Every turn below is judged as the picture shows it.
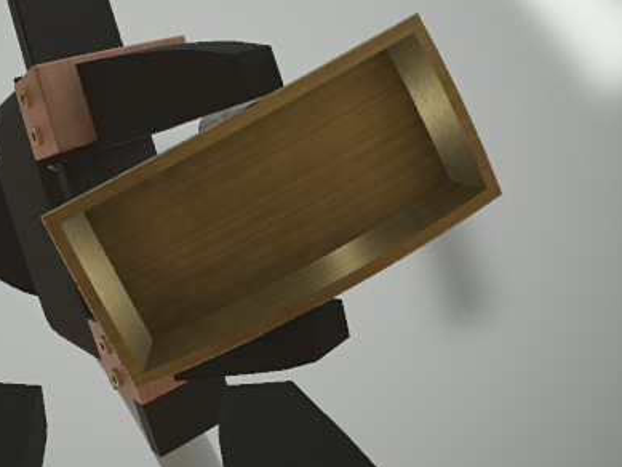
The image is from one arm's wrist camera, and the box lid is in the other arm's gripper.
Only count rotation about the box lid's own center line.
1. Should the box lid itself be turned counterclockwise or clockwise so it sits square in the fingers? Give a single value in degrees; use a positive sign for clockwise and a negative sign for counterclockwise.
11

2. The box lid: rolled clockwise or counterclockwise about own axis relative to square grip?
counterclockwise
